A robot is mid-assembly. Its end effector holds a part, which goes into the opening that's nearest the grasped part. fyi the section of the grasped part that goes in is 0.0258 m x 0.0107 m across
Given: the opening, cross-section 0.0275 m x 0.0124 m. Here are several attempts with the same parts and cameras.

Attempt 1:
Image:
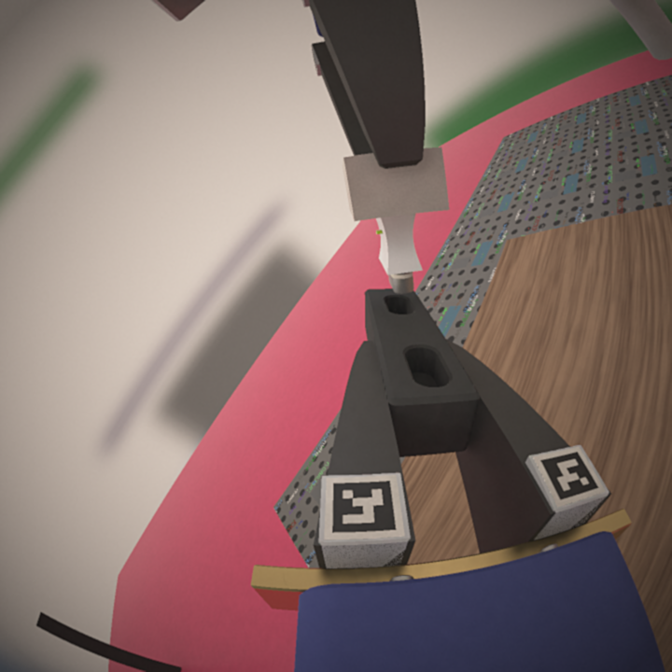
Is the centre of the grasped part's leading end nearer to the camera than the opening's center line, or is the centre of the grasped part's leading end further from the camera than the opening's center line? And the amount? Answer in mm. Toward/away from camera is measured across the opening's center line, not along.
further, 8 mm
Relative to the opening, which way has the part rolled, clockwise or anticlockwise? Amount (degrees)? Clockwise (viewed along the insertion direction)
0°
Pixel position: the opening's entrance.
(398, 303)
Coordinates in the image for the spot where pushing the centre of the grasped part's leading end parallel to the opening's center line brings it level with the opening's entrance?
(400, 299)

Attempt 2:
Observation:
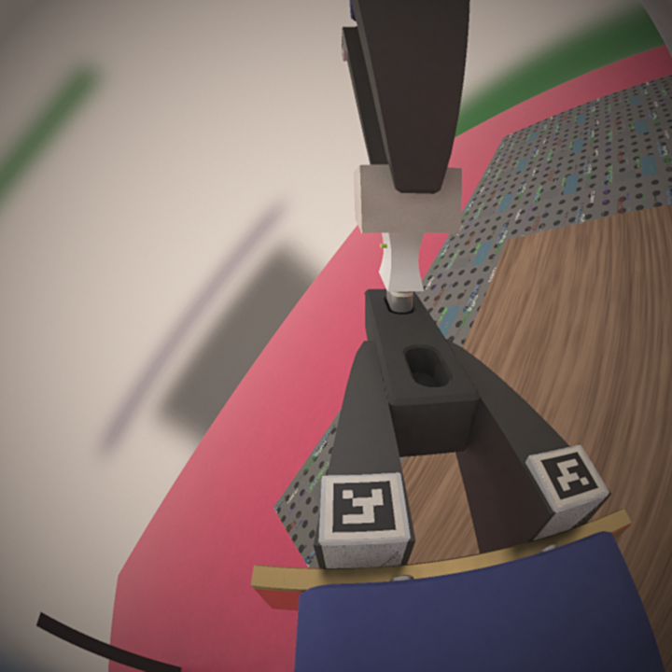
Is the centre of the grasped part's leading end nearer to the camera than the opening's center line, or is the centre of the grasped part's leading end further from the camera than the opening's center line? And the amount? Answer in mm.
0 mm
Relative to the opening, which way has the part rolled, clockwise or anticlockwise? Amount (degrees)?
0°
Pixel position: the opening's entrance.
(398, 303)
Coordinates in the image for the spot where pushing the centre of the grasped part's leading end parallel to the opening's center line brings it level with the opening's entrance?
(398, 303)
